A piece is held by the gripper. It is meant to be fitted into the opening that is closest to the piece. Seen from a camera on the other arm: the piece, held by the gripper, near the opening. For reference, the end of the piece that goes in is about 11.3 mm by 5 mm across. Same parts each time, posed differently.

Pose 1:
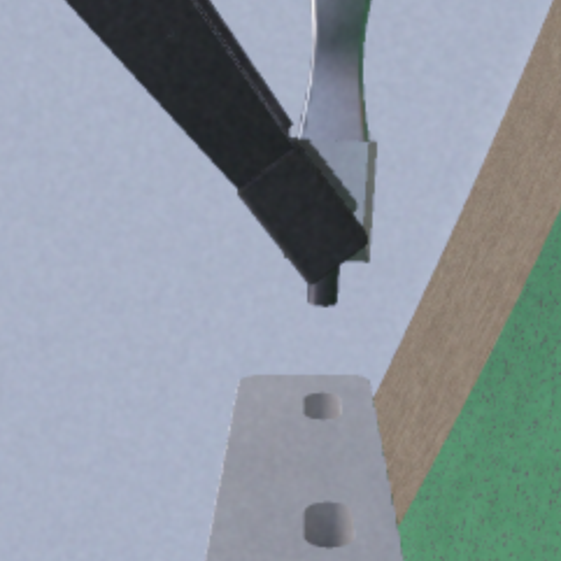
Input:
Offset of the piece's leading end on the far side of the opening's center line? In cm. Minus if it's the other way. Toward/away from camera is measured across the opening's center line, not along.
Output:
0.01
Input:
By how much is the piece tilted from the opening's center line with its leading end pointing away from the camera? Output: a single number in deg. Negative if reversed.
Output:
0
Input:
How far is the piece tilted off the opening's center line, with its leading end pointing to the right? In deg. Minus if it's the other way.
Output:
-3
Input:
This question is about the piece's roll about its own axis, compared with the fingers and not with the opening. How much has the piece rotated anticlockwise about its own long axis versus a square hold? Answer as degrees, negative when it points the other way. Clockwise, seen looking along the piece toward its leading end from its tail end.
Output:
0
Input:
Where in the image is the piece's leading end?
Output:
(321, 298)
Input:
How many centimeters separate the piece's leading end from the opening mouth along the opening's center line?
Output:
1.95 cm

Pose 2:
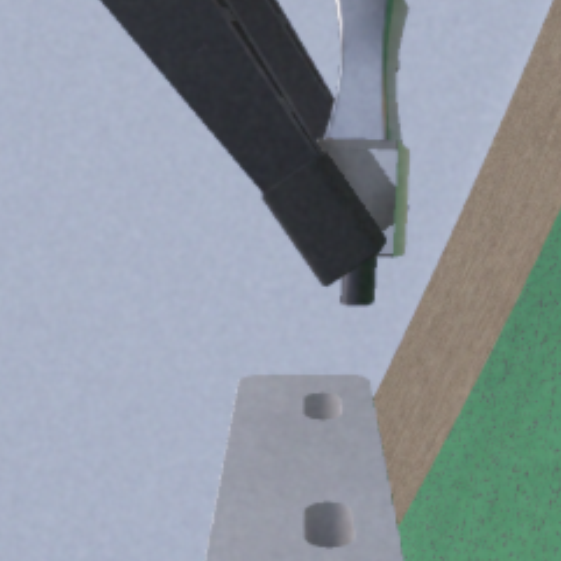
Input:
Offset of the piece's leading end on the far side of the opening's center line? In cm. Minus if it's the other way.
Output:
0.56
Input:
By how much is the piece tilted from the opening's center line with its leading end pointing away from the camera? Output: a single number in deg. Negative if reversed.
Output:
-11
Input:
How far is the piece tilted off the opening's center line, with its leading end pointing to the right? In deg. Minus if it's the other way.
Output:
-3
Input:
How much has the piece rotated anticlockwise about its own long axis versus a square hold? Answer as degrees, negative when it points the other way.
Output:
0
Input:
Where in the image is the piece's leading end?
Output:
(357, 303)
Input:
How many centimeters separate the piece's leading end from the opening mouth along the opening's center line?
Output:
1.70 cm

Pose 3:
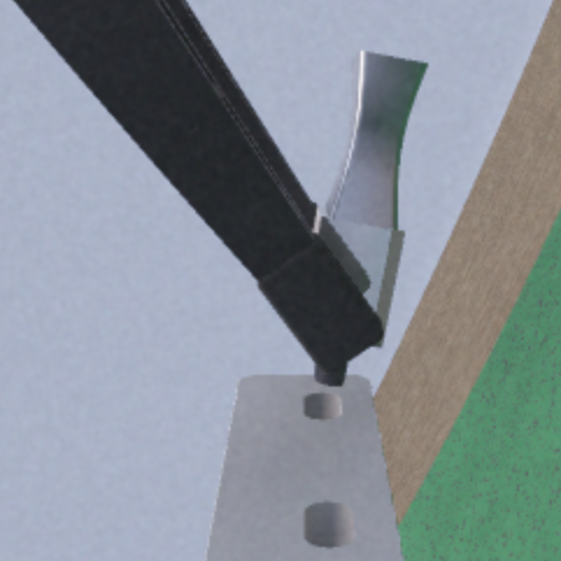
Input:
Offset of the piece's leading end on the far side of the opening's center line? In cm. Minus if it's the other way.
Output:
-0.15
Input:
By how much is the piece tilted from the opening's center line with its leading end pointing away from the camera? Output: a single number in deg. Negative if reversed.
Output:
-5
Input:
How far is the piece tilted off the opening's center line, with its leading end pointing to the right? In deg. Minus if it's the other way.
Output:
-11
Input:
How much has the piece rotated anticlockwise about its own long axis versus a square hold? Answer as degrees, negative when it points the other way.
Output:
0
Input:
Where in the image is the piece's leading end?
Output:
(328, 377)
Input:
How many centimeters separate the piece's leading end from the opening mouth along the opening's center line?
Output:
0.58 cm

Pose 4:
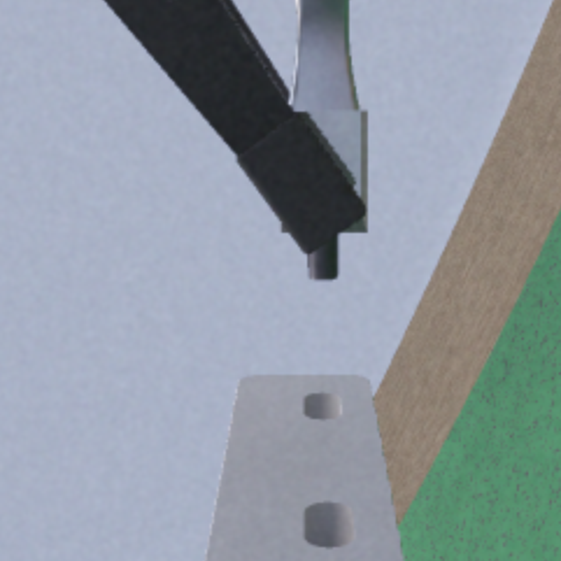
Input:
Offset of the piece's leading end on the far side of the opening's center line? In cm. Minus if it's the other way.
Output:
0.00
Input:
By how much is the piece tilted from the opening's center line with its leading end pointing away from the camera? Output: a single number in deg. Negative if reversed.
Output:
0
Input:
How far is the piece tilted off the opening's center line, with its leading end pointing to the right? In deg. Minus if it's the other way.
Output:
0
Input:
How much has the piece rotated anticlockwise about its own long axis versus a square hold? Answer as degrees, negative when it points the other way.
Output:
0
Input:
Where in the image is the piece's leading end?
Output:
(322, 272)
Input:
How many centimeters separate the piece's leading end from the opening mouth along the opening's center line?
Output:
2.39 cm

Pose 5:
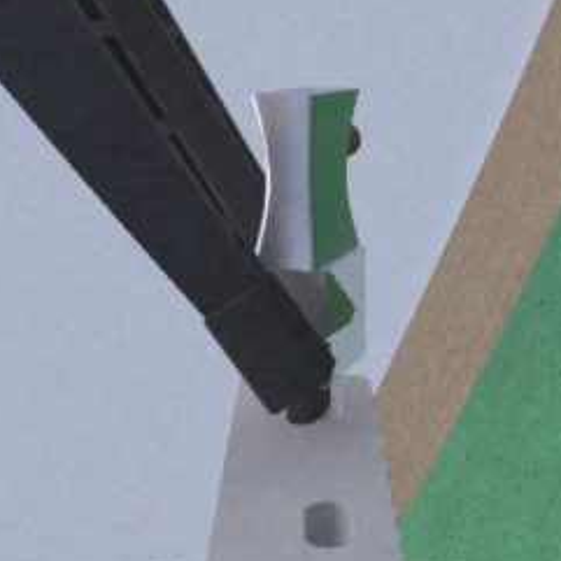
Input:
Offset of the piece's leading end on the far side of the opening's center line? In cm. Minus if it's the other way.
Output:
-0.41
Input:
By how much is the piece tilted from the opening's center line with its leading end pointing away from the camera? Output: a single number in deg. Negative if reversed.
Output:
0
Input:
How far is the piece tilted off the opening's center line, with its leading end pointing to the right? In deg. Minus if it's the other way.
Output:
0
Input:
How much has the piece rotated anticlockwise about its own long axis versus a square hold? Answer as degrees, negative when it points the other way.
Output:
-14
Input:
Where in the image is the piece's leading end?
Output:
(308, 413)
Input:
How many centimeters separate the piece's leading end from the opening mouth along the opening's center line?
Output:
0.02 cm

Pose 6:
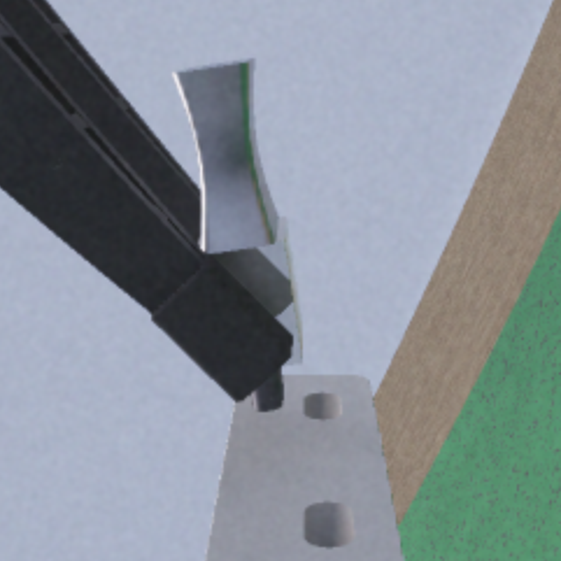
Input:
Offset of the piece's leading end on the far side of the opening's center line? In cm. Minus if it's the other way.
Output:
-0.96
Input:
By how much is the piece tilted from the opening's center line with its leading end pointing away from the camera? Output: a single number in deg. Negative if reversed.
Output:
1
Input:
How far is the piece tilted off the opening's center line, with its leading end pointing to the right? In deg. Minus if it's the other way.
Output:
8
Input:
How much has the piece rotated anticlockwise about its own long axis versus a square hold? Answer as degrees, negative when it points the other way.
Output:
0
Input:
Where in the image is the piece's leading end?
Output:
(268, 399)
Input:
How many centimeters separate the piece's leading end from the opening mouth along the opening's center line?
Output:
0.50 cm

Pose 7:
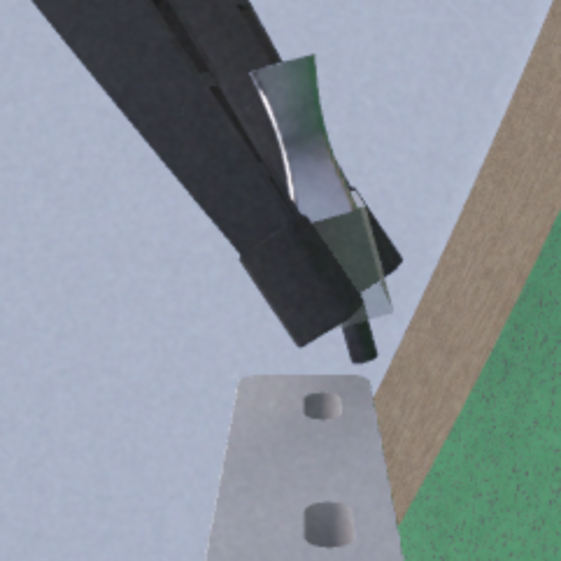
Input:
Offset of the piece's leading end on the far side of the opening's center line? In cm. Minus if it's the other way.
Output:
0.99
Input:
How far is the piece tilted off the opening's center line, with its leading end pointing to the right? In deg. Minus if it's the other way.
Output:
15
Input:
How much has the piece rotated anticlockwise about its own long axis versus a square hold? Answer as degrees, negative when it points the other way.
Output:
19
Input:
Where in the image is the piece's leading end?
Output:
(363, 353)
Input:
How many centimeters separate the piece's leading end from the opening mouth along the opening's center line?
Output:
0.63 cm

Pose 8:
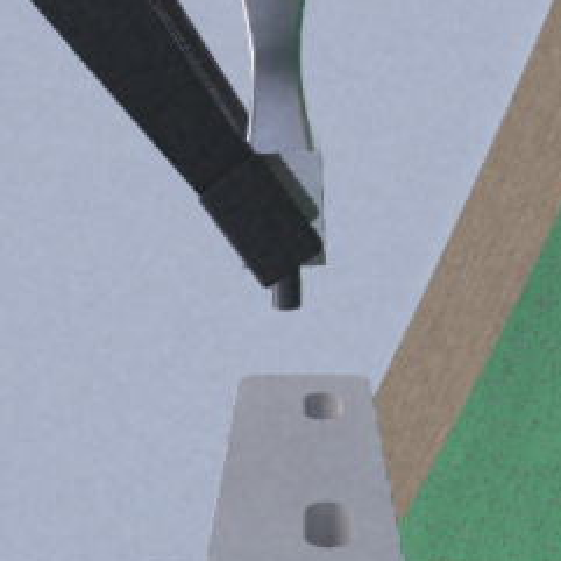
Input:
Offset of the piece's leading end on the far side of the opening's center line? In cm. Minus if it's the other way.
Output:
0.71
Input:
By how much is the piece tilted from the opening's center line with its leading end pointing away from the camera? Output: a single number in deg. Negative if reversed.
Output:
1
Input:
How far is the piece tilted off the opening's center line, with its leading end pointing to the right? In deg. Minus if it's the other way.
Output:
2
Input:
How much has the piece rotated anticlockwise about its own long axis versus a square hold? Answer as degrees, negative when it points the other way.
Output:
0
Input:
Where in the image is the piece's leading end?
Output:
(287, 301)
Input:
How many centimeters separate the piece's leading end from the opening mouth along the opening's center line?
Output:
1.70 cm
